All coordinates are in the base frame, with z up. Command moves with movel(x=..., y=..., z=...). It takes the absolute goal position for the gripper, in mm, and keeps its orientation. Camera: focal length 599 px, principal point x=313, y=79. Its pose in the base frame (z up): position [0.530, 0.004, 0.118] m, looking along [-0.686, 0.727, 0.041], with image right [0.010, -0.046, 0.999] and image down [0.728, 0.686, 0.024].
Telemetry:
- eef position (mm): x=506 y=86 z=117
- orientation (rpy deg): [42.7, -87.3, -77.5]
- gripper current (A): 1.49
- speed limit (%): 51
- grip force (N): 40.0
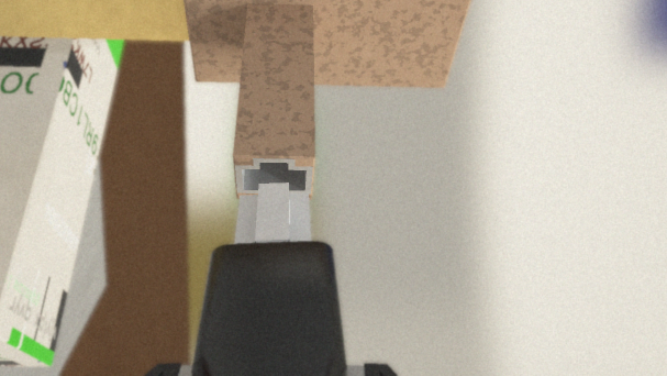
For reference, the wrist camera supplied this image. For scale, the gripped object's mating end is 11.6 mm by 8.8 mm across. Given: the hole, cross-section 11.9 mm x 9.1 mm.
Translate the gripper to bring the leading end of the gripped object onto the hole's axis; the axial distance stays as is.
movel(x=506, y=91, z=117)
